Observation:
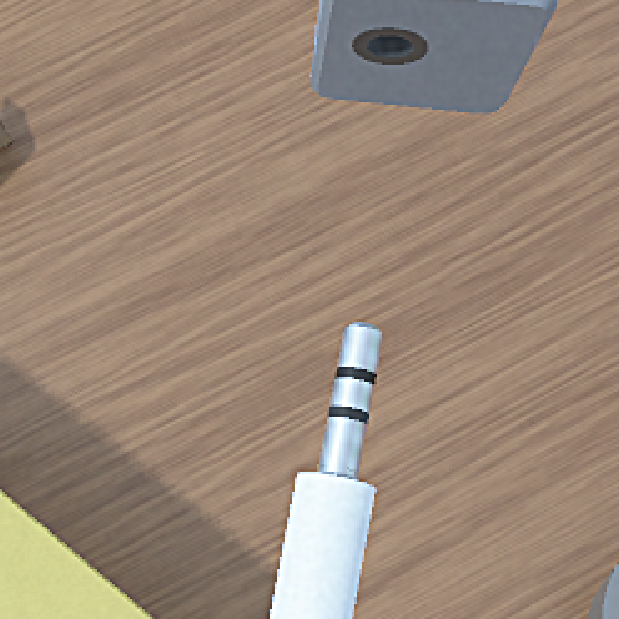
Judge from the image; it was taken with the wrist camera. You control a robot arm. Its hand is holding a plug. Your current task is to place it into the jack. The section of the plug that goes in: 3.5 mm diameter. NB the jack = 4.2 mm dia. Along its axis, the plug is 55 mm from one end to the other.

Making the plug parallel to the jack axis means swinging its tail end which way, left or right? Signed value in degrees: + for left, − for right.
-5.1

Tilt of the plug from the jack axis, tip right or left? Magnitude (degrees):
Right, 5.1°

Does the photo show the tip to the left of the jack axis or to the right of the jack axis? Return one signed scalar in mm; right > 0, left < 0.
+0.1

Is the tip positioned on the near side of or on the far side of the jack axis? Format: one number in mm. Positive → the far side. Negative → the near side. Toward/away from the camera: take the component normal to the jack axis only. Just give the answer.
0.0
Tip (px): [365, 326]
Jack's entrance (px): [390, 46]
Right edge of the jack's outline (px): [413, 48]
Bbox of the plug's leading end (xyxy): [351, 322, 378, 330]
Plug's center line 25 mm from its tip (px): [312, 608]
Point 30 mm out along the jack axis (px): [360, 365]
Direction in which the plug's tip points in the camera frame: [0.20, -0.97, 0.16]
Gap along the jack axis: 26.5 mm
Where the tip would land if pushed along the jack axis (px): [390, 46]
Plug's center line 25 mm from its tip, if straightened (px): [339, 612]
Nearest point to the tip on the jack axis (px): [364, 326]
